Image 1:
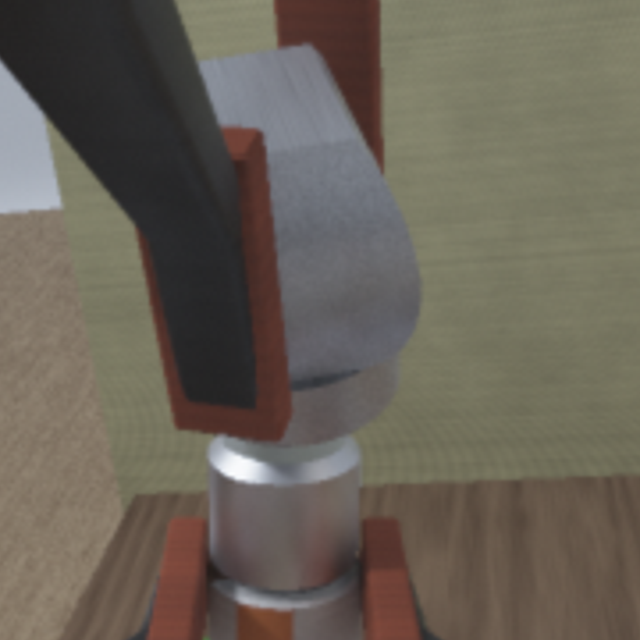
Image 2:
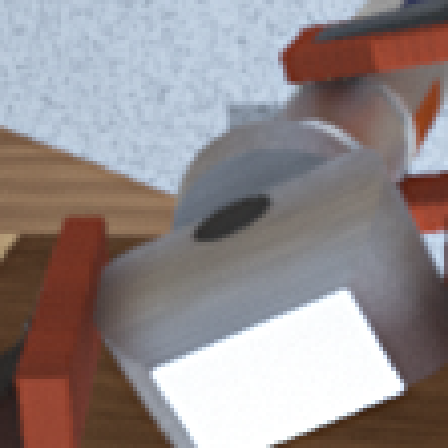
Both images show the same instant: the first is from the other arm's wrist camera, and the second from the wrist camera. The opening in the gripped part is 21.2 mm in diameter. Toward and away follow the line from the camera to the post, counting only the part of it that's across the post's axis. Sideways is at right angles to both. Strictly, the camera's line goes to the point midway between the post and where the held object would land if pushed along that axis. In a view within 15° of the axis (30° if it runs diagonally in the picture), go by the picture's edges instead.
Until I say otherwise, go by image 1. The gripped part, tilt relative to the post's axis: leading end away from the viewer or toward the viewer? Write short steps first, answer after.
If it were straight, the gripped part would be seen about 69° from end-on
It's seen about 50° from end-on
Its rear end leans 69 - 50 = 19° toward the viewer, so its leading end points away from the viewer
So: away
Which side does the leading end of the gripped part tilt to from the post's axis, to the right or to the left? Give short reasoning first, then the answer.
Leading end at x=294, y=376
30 mm back along its center line: x=274, y=176
If it were straight, that would be at x=294, y=146
The difference has a component of 19.7 px to the left
At about 8.43 px/mm, that's 19.7 / 8.43 = 2.3 mm
Its rear end leans asin(2.3 / 30) = 4° that way, so its leading end points to the right
So: right
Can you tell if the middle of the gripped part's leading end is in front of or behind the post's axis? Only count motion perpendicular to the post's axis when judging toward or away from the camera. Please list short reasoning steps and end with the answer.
Image 1: leading end at x=294, y=376, post at x=284, y=437
Image 2: leading end at x=276, y=210, post at x=307, y=191
Let g be the gap along the axis, d the offset away from image 1's camera, and s the offset to the right in image 1
s ≈ 1.4 mm
In image 1 it looks 8.1 mm out along the axis: 0.91 g + 0.4 d = 8.1
In image 2 it looks -2.1 mm across the axis (right is positive): -0.69 d - 0.72 s = -2.1
Solving: g = 8.2 mm, d = 1.6 mm
So: behind
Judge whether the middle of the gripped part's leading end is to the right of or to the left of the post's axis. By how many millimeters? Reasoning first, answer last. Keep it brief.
Leading end at x=294, y=376, post at x=284, y=437
Gap along the axis ≈ 8.2 mm
Pushed straight on, it lands at x=294, y=432
Its miss has a component of 10.2 px to the right
Scale that way ≈ 7.42 px/mm
Offset = 10.2 / 7.42 = 1.4 mm
So: right, 1.4 mm
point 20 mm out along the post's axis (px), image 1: x=283, y=293
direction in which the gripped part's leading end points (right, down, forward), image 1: [0.08, 0.74, 0.67]
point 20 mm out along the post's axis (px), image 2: x=260, y=260
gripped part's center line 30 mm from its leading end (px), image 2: x=277, y=331
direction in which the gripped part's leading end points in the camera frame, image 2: [-0.01, -0.41, 0.91]
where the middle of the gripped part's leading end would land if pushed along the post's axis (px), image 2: x=295, y=184
